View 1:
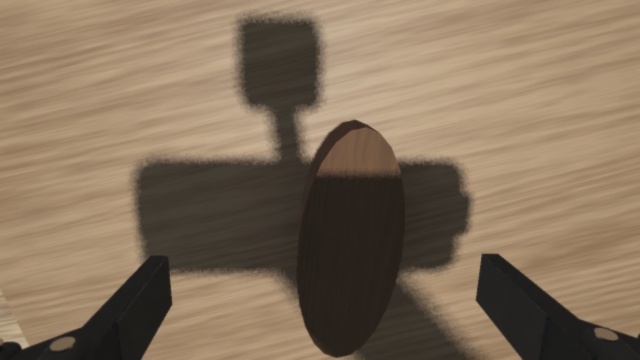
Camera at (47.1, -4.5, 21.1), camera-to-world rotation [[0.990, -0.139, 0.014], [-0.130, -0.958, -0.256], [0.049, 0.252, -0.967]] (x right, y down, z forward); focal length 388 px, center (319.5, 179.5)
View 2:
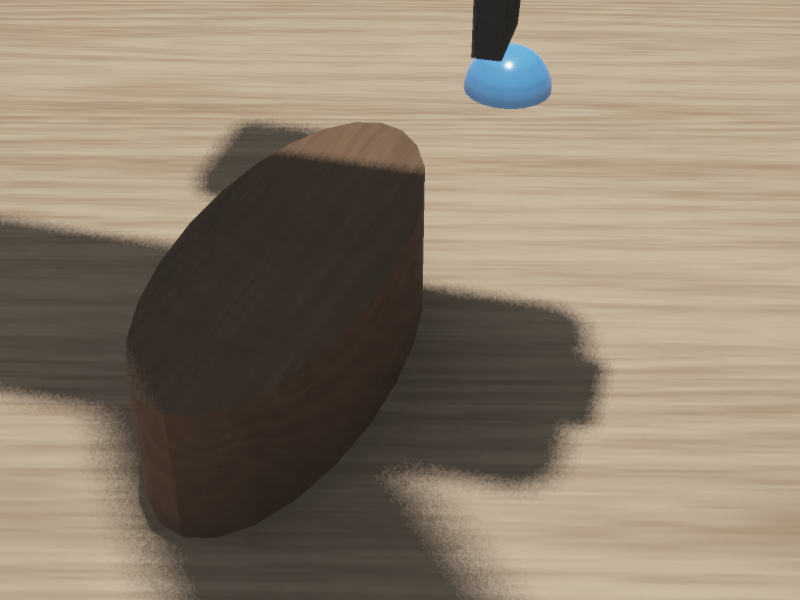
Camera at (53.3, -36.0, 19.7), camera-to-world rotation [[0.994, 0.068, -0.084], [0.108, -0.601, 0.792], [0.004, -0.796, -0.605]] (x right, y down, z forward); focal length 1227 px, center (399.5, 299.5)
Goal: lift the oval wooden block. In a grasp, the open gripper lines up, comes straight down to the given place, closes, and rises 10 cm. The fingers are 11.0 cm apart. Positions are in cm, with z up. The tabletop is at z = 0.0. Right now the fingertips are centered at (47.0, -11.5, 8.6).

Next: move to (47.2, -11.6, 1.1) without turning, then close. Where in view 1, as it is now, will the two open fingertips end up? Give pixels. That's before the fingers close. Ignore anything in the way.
(219, 212) and (421, 212)

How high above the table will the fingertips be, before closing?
1.1 cm

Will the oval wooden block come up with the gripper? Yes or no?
Yes

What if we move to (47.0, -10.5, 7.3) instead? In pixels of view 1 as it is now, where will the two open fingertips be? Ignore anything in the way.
(175, 240) and (463, 239)

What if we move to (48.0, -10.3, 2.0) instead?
(226, 192) and (440, 192)

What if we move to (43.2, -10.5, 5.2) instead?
(102, 233) and (358, 232)

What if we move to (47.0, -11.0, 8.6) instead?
(164, 267) and (475, 265)

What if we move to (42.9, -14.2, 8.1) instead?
(82, 354) and (371, 348)

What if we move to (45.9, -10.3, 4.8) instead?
(165, 215) and (414, 215)
